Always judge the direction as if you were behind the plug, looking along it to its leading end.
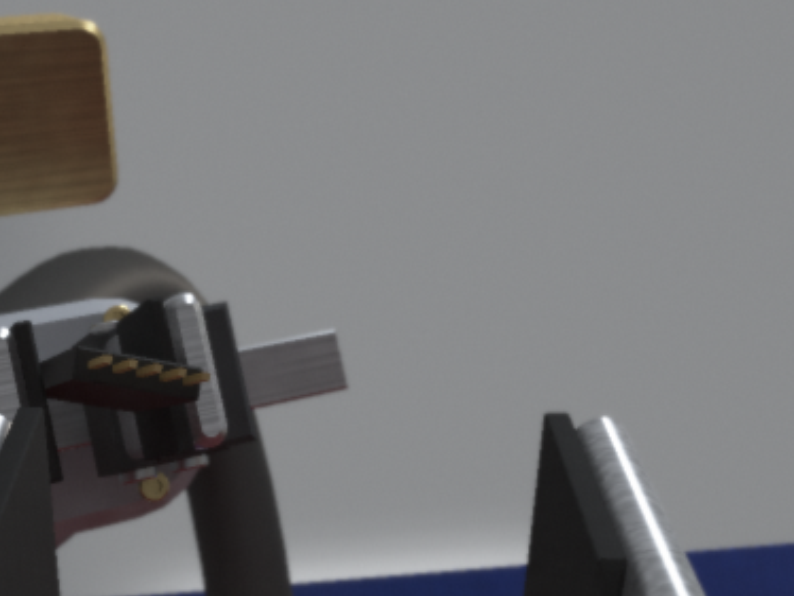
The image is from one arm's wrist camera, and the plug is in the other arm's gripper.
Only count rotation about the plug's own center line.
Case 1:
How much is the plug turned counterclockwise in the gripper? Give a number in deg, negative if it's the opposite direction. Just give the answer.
20
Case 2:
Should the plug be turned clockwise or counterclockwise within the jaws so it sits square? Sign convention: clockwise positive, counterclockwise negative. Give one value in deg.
20
